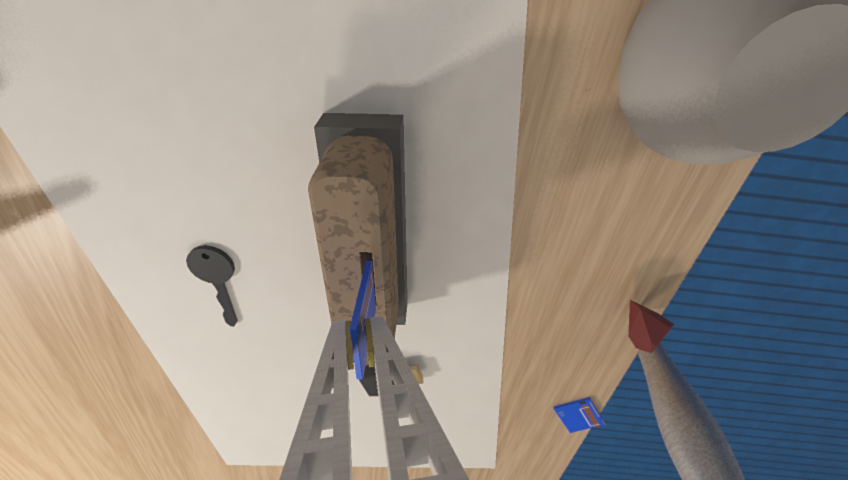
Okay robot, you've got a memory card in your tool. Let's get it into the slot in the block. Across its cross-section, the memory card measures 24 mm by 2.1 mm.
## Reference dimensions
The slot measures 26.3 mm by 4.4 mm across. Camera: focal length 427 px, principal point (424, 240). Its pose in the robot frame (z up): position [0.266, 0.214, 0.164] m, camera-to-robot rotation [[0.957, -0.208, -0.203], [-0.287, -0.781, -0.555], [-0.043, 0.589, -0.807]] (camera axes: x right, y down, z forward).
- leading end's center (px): (371, 285)
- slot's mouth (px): (368, 280)
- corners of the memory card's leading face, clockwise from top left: (366, 260), (371, 260), (376, 309), (370, 308)
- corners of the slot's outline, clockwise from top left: (359, 252), (372, 252), (376, 305), (365, 304)
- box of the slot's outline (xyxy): [359, 252, 376, 305]
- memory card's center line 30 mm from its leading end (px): (357, 350)
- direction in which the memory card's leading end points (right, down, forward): [0.04, -0.59, 0.81]
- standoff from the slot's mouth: 4 mm
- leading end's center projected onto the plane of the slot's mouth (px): (372, 278)
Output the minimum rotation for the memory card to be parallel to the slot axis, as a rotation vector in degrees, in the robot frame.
[0, 0, 0]
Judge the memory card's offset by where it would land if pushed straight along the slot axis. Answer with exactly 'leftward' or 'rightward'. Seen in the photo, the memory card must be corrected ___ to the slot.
leftward
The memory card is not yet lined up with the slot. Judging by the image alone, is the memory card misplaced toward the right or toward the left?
Toward the right
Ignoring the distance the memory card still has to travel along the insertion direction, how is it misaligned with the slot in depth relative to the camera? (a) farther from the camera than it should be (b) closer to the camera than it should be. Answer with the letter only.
b
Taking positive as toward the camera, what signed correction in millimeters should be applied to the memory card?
-1 mm
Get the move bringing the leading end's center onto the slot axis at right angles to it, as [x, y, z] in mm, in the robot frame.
[-1.9, -0.5, 0.0]
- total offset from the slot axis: 2 mm
